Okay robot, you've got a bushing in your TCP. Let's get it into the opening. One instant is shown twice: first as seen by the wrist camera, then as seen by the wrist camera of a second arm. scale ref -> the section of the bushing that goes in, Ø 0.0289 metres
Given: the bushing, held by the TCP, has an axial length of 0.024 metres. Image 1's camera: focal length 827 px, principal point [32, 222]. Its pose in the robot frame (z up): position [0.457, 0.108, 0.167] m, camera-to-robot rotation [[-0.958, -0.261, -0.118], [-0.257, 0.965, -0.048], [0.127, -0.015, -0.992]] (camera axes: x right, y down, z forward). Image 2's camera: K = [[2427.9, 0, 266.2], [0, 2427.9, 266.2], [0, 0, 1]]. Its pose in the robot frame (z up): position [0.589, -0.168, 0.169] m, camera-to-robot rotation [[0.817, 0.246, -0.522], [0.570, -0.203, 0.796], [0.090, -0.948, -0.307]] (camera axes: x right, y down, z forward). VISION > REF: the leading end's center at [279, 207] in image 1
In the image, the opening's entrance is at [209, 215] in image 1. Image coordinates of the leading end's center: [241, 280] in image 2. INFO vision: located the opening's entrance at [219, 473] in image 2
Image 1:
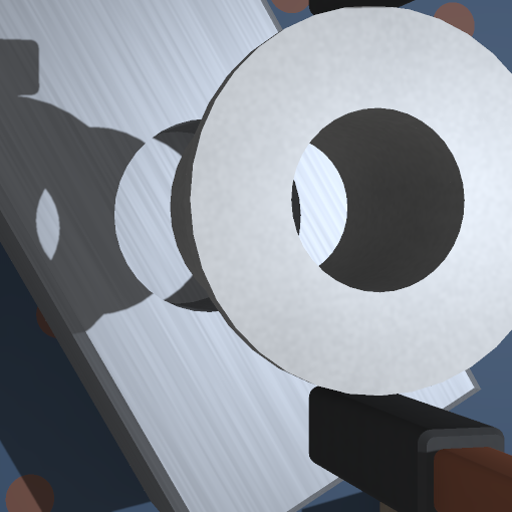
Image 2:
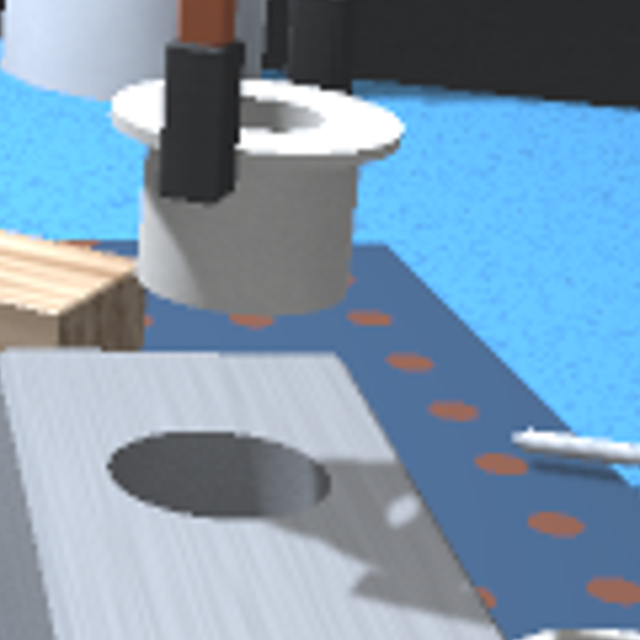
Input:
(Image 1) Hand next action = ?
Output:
It's lined up and straight, so push it straight in.
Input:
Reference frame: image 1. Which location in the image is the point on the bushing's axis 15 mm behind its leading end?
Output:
[337, 203]
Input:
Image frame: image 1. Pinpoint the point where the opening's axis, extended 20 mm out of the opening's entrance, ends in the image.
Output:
[257, 211]
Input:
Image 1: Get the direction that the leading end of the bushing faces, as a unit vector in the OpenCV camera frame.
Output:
[-0.13, 0.01, 0.99]
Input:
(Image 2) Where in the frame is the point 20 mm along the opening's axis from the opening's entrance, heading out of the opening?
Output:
[231, 339]
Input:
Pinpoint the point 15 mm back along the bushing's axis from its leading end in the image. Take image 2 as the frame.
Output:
[251, 175]
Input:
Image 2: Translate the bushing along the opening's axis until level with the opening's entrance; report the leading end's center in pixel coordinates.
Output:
[224, 475]
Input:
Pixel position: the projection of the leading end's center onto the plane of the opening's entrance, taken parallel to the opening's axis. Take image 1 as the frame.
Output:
[204, 213]
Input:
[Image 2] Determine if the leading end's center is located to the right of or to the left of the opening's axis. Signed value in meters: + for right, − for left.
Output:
0.001
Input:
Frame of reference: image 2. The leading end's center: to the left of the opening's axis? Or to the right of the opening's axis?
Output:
Right
